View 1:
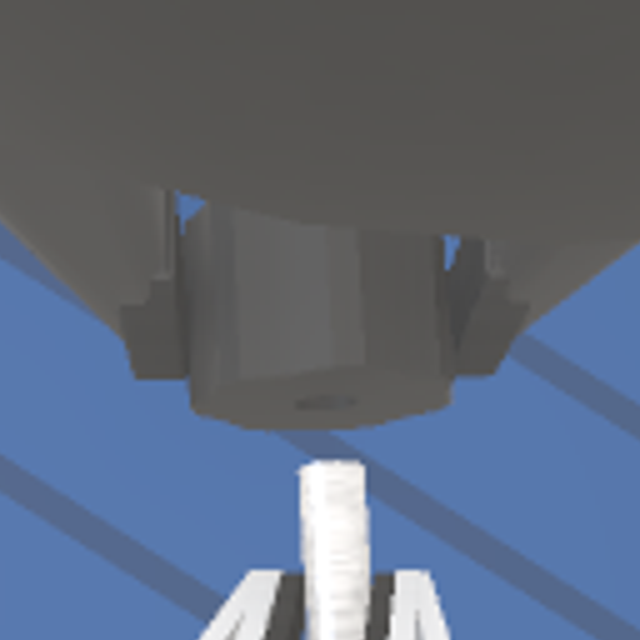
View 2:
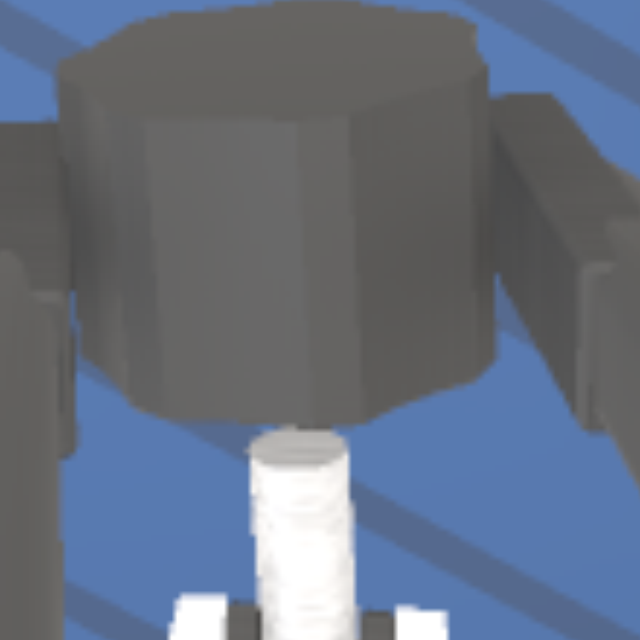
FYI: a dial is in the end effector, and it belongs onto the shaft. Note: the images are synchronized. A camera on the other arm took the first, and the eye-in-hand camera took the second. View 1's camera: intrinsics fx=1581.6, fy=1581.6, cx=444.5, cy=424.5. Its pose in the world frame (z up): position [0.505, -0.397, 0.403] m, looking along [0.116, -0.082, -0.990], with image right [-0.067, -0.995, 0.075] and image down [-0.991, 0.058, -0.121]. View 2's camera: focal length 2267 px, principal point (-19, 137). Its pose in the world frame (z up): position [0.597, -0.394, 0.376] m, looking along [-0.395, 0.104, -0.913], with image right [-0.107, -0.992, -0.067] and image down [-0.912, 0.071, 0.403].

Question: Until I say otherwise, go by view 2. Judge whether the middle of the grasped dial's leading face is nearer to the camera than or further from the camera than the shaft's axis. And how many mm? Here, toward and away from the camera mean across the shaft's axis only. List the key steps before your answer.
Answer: View 2: leading end at (289, 342), shaft at (297, 448)
View 1: leading end at (326, 403), shaft at (331, 468)
Let g be the gap along the axis, d the offset away from view 2's camera, and s the offset to the right in view 2
s ≈ -0.1 mm
In view 2 it looks 6.7 mm out along the axis: 0.91 g + 0.42 d = 6.7
In view 1 it looks 6.4 mm out along the axis: 0.98 g - 0.21 d = 6.4
Solving: g = 6.8 mm, d = 1.2 mm
Answer: 1.2 mm further
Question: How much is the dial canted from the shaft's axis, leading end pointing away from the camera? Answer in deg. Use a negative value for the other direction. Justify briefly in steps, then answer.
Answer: If it were straight, the dial would be seen about 68° from end-on
It's seen about 66° from end-on
Its rear end leans 68 - 66 = 2° nearer to the camera, so its leading end points further from the camera
Answer: 2
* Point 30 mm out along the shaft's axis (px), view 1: (313, 178)
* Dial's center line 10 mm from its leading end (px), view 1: (320, 305)
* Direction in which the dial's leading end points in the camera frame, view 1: [0.07, 0.97, -0.21]
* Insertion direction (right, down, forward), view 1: [0.08, 0.97, -0.23]
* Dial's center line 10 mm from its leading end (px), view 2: (280, 195)
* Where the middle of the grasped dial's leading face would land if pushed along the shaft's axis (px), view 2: (295, 440)
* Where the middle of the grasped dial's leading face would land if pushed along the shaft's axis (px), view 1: (330, 470)
